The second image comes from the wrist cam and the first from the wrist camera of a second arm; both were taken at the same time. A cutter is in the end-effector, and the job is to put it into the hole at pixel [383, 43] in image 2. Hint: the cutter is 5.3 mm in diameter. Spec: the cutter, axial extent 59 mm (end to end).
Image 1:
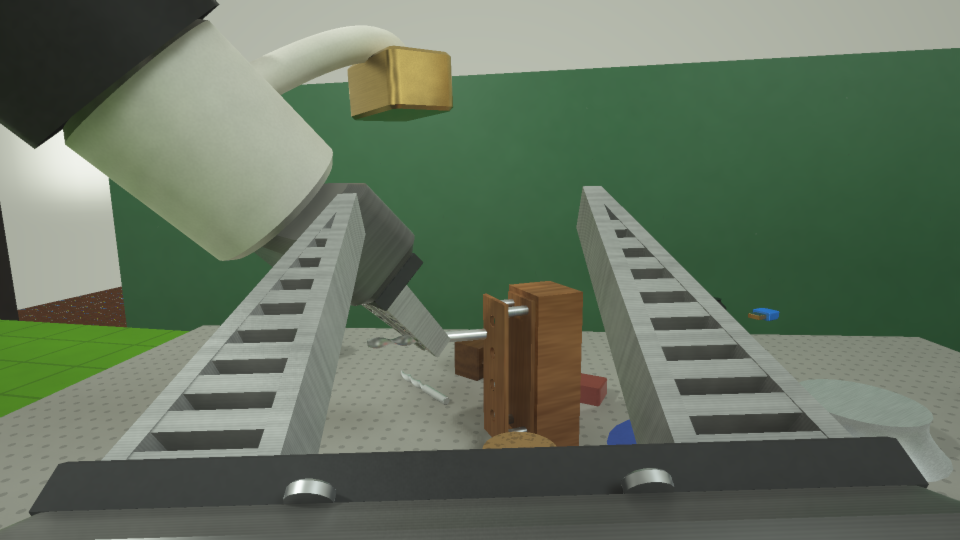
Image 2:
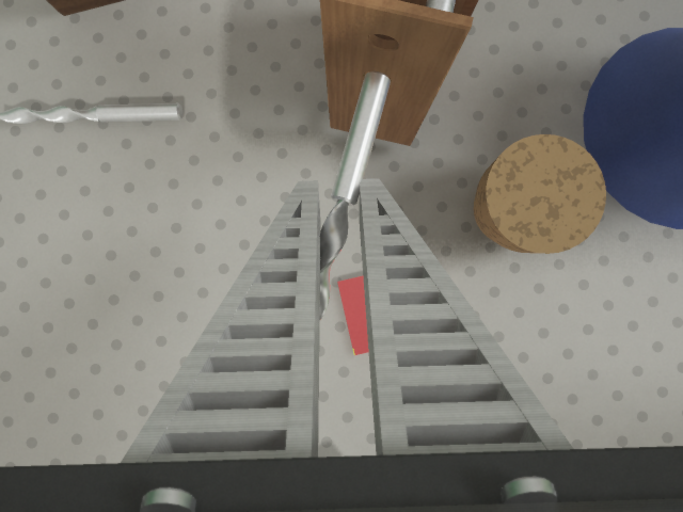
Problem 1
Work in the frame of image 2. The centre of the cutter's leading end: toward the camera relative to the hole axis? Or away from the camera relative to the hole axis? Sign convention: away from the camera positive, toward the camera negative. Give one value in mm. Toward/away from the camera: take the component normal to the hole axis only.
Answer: +6.0
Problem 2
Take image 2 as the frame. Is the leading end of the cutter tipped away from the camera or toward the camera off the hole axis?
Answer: away
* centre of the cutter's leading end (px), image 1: (485, 333)
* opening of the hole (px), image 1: (492, 321)
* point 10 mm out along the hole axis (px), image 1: (474, 323)
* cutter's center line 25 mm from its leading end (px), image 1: (438, 337)
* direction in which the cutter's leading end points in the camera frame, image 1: [0.94, -0.03, 0.34]
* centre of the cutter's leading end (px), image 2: (378, 76)
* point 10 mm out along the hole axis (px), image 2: (371, 93)
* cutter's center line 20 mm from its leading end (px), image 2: (351, 171)
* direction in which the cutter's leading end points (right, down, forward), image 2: [0.27, -0.96, 0.08]
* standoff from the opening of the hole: 4.0 mm
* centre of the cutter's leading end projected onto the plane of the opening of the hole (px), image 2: (382, 57)
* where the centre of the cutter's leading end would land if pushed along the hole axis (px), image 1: (492, 332)
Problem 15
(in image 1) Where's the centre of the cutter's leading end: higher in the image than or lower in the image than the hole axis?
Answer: lower
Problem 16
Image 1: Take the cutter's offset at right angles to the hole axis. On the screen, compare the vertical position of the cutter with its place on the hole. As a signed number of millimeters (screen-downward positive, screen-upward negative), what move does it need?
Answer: -5.9 mm
